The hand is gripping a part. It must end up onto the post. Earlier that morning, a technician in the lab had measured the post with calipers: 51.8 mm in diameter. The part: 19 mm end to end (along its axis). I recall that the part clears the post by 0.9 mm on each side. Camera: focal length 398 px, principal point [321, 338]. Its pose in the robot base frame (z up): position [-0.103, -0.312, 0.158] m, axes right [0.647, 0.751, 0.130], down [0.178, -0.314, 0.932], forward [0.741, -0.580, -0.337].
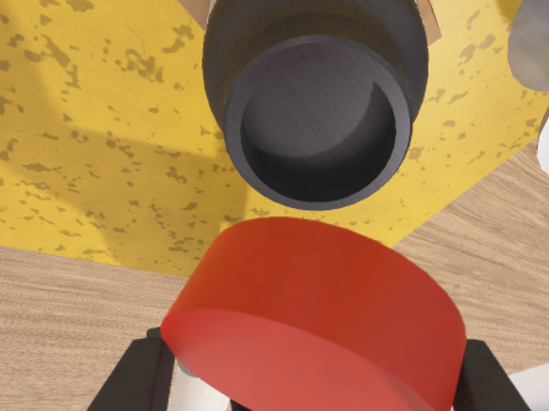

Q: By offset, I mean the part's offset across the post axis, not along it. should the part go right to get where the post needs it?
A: no
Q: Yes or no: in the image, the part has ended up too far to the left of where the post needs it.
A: No
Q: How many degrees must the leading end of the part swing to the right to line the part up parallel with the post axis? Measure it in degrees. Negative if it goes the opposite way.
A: -21.9
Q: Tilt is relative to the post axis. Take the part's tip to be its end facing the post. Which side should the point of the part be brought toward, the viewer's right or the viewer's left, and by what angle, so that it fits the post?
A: The viewer's left, 21.9°
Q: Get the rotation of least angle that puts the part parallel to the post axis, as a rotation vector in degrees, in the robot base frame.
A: [-16, 14, -3]
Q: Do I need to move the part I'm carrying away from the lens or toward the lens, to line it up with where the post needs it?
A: I need to move it toward the lens.
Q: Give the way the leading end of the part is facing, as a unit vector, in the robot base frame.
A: [0.40, 0.27, -0.88]
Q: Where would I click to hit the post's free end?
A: [318, 143]
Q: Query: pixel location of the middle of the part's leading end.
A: [329, 317]
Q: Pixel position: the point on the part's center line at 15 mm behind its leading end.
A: [304, 378]
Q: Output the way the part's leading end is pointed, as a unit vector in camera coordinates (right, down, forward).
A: [0.34, -0.83, 0.43]
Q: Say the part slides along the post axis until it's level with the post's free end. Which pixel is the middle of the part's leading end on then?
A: [321, 149]
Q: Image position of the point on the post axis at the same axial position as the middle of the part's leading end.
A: [325, 313]
